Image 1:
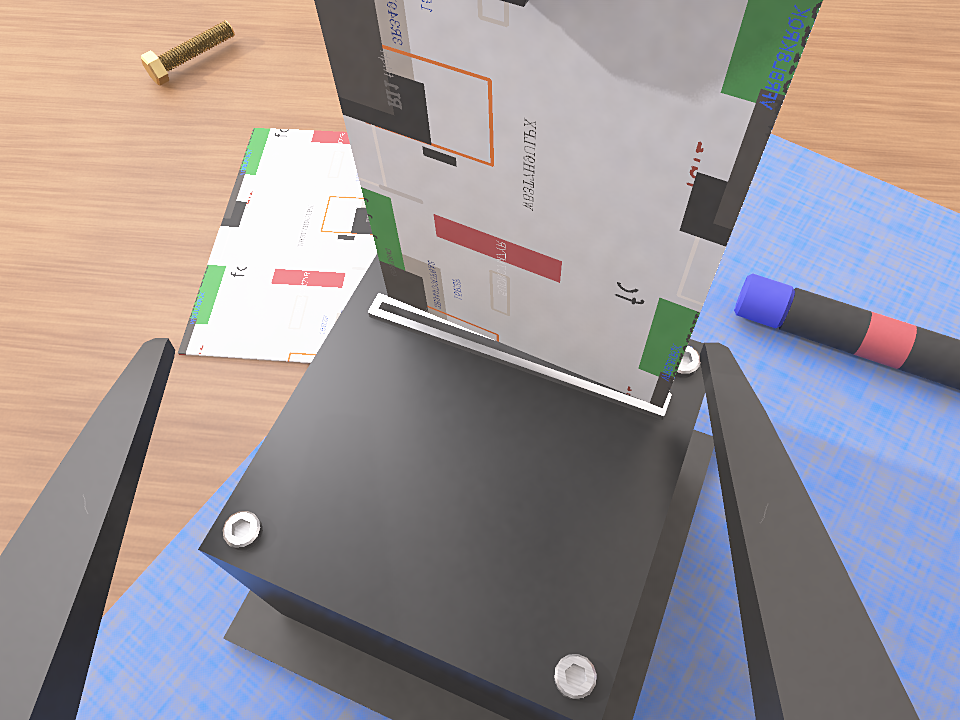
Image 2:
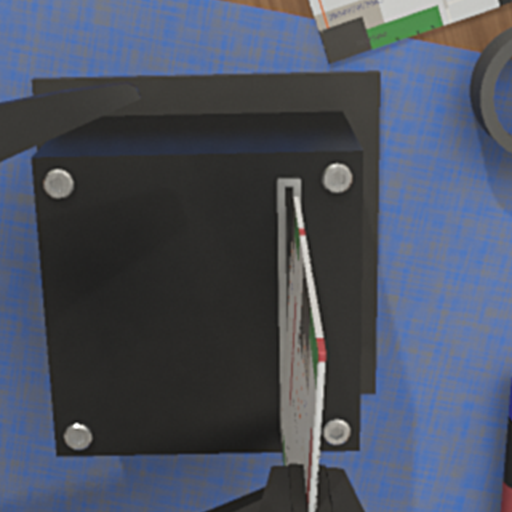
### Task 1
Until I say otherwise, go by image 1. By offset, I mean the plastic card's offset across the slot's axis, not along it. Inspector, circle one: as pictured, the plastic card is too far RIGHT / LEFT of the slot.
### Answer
Right
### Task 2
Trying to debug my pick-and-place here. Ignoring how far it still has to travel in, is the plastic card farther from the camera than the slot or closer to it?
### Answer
Closer
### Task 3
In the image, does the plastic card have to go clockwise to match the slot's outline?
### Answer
No.
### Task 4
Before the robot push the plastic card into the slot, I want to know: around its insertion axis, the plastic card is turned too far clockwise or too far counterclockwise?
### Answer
Too far clockwise
